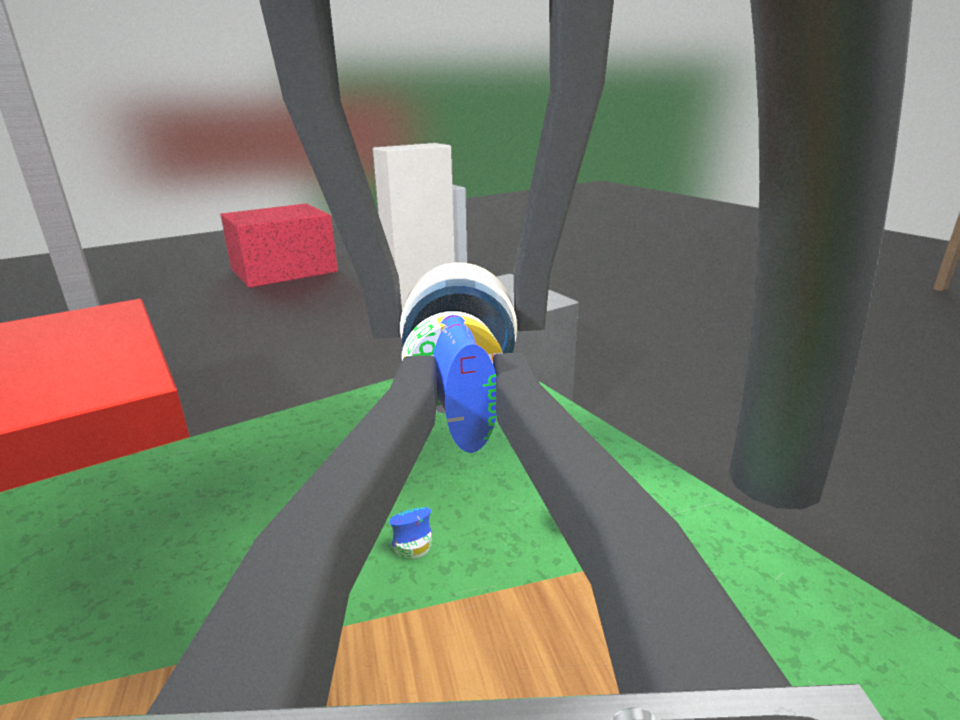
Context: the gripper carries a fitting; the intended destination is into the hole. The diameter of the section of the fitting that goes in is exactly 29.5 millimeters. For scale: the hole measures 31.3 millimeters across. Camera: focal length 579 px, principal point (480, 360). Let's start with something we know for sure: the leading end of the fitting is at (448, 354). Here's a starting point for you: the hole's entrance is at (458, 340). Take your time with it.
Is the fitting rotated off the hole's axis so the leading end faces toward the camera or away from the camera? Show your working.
Leading end at (448, 354)
20 mm back along its center line: (463, 384)
If it were straight, that would be at (447, 382)
The difference has a component of 2.2 px away from the camera
At about 3.24 px/mm, that's 2.2 / 3.24 = 0.7 mm
Its tail end leans asin(0.7 / 20) = 2° that way, so its leading end points toward the camera
So: Toward

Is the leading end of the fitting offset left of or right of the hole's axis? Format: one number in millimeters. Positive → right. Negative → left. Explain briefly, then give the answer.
Leading end at (448, 354), hole at (458, 340)
Gap along the axis ≈ 6.6 mm
Pushed straight in, it lands at (448, 347)
Its miss has a component of 9.6 px left
Scale that way ≈ 3.12 px/mm
Offset = 9.6 / 3.12 = 3.1 mm
So: -3.1

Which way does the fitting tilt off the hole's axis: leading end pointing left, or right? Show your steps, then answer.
Leading end at (448, 354)
20 mm back along its center line: (463, 384)
If it were straight, that would be at (447, 382)
The difference has a component of 16.4 px right
At about 3.58 px/mm, that's 16.4 / 3.58 = 4.6 mm
Its tail end leans asin(4.6 / 20) = 13° that way, so its leading end points left
So: Left

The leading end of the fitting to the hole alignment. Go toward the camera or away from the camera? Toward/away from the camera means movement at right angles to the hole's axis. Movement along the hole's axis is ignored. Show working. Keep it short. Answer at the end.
Leading end at (448, 354), hole at (458, 340)
Gap along the axis ≈ 6.6 mm
Pushed straight in, it lands at (448, 347)
Its miss has a component of 6.8 px away from the camera
Scale that way ≈ 2.91 px/mm
Offset = 6.8 / 2.91 = 2.3 mm
So: Toward
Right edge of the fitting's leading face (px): (491, 352)
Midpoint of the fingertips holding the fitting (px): (464, 374)
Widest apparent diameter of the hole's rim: 98 px
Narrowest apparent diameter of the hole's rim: 91 px
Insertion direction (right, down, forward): [-0.03, -0.39, 0.92]
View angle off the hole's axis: 21°
